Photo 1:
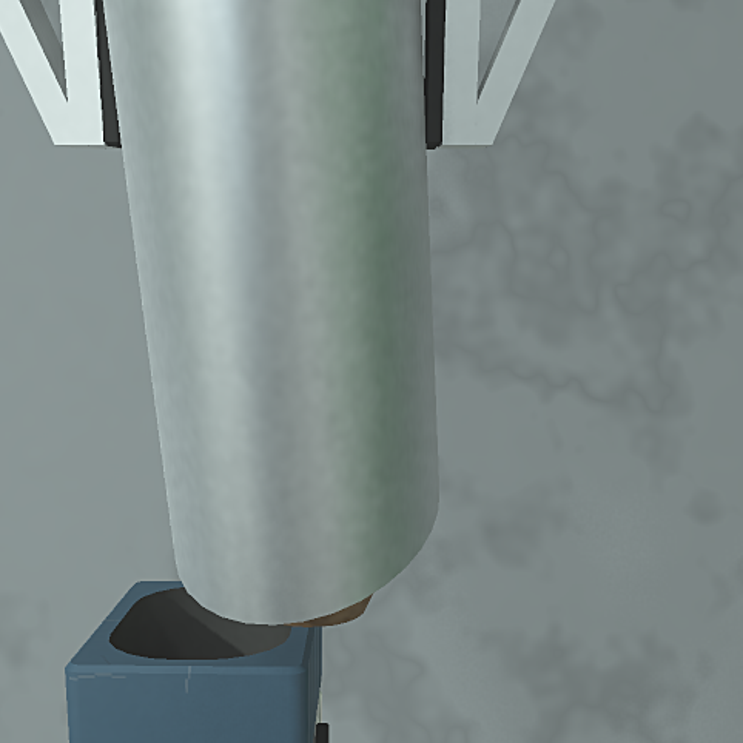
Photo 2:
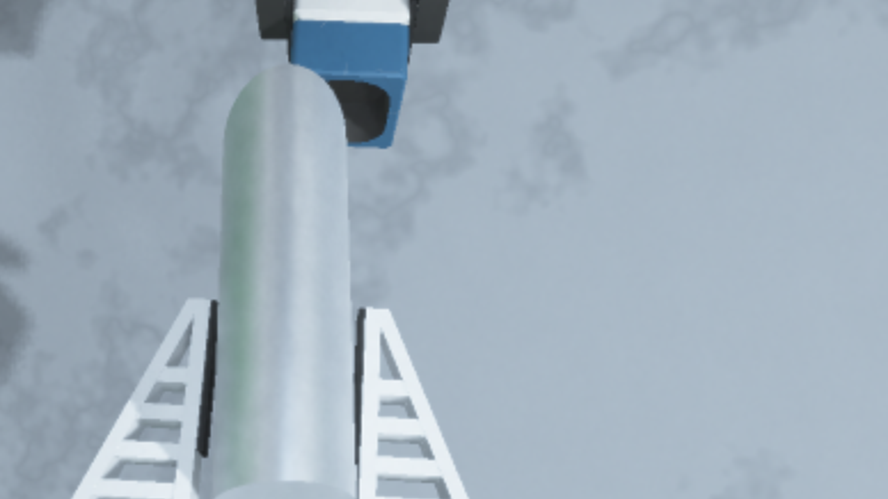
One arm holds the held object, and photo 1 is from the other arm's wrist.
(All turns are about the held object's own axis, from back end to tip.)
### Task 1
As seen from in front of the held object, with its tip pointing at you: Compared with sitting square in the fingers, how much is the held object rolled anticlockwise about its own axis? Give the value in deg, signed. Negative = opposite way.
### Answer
+3

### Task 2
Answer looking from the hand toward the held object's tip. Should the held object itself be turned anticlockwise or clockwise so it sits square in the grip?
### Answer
Anticlockwise

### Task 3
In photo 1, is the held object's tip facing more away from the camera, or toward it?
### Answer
Away
